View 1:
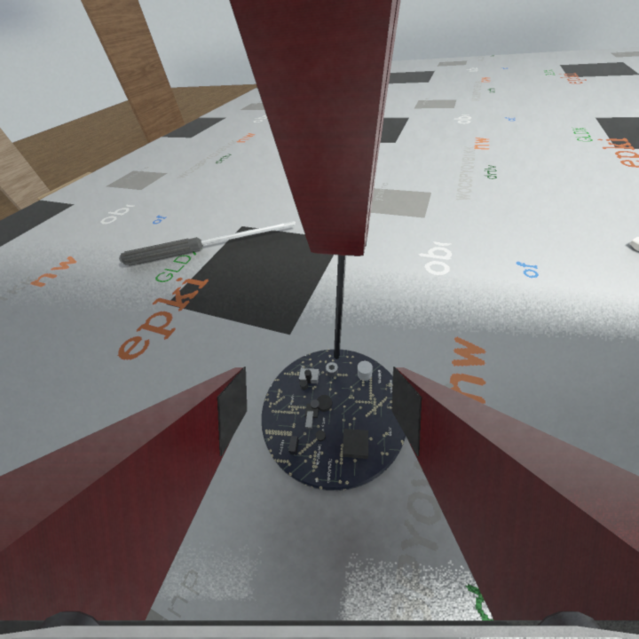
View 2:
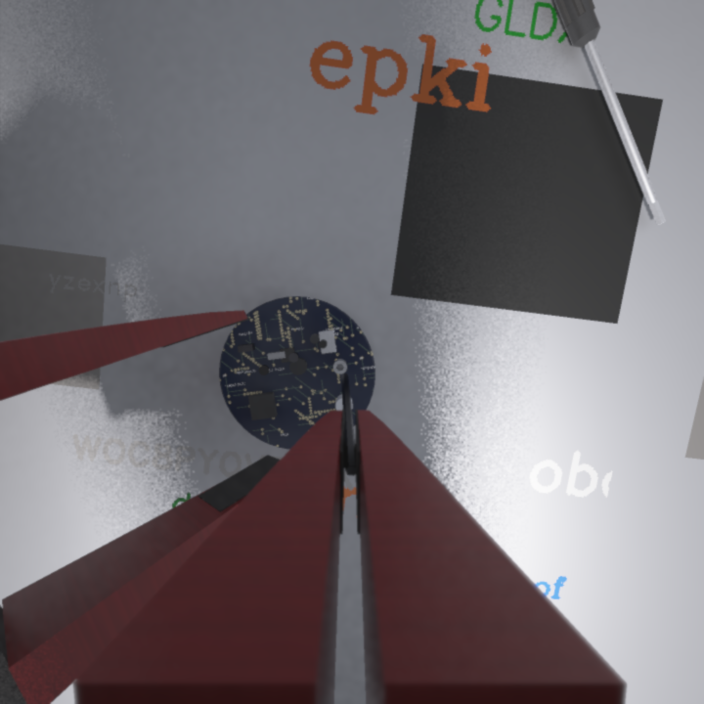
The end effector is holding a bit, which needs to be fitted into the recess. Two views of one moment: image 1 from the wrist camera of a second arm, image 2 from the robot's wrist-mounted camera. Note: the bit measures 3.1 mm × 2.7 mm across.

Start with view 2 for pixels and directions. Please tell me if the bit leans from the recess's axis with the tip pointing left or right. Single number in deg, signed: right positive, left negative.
-1
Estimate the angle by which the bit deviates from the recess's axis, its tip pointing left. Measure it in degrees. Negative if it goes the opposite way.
1
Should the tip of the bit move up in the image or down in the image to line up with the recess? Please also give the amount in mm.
up, 3 mm
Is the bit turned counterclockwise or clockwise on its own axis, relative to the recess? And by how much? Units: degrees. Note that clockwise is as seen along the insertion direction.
Hard to tell from this view: probably between 43° clockwise and 9° clockwise. A closer look or another angle would help.
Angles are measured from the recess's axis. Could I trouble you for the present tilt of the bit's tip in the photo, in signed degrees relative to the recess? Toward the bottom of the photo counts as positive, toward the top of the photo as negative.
-5°
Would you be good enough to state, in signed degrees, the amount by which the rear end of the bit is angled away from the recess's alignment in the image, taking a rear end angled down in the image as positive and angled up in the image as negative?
+5°
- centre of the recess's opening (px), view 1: (331, 367)
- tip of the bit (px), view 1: (336, 357)
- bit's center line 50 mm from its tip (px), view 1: (340, 283)
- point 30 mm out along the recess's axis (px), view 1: (327, 331)
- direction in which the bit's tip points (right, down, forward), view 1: [0.01, 0.66, 0.75]
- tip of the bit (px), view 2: (344, 376)
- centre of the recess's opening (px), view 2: (340, 367)
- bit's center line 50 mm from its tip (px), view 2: (348, 421)
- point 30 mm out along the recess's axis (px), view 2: (339, 381)
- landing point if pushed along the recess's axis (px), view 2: (344, 372)
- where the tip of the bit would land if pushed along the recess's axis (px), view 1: (337, 364)
